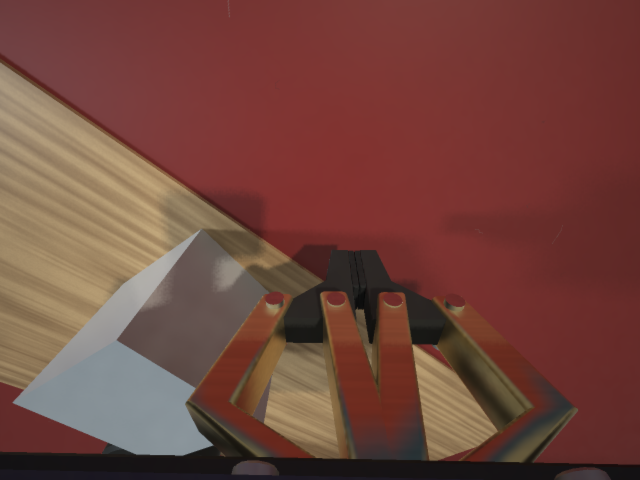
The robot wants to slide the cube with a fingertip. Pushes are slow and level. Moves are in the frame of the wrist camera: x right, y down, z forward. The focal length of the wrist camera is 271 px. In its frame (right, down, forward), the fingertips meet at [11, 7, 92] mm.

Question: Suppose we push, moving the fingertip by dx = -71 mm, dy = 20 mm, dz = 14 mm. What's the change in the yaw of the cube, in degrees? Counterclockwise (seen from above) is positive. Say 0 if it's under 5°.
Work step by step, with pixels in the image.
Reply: The push goes from [353, 261] to [168, 308].
In the image, it goes mostly left.
The center of mass is at [180, 343].
The push's line passes above the center of mass.
Pushing left, above the center of mass, turns it counterclockwise.
Answer: 45
